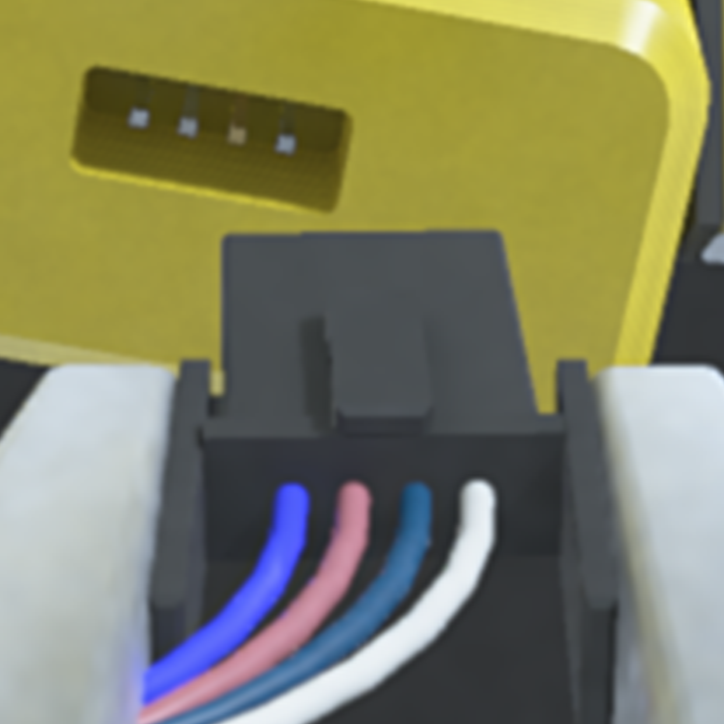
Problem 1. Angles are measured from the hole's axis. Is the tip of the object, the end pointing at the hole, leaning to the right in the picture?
No

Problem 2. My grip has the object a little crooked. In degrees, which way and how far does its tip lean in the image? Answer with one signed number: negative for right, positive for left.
3°

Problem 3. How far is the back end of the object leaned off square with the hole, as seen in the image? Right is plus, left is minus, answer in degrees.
3°

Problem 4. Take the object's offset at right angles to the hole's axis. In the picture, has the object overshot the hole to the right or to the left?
It has overshot to the right.

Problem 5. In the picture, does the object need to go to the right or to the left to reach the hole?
It needs to go to the left.

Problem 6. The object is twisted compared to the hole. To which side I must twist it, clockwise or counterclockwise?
Clockwise

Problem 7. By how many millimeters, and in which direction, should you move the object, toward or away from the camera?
0.8 mm toward the camera

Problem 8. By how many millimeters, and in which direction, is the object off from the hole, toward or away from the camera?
0.8 mm away from the camera

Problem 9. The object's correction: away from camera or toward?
Toward the camera.
